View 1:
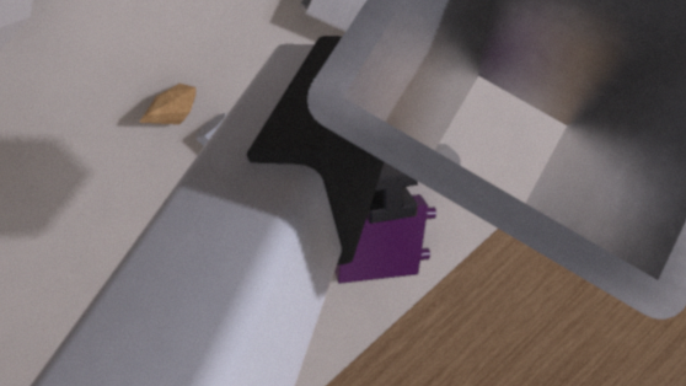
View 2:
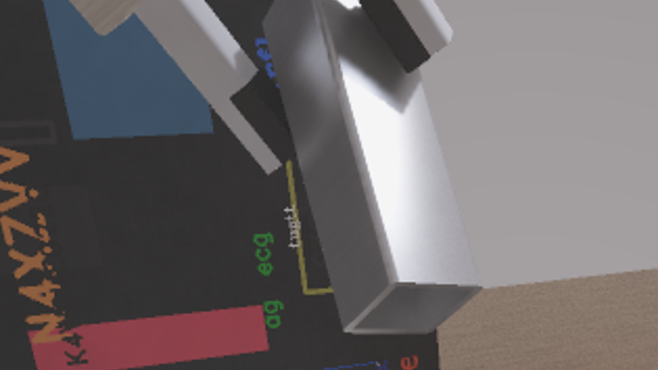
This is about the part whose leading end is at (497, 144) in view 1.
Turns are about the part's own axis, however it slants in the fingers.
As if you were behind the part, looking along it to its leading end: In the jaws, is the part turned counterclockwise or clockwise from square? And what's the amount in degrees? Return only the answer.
Clockwise, 27.6°

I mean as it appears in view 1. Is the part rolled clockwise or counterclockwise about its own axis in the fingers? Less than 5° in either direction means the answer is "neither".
Clockwise

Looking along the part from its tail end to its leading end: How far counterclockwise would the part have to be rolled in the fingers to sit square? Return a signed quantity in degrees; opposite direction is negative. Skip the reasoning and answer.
+27.6

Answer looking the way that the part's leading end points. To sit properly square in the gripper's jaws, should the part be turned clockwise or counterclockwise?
Counterclockwise
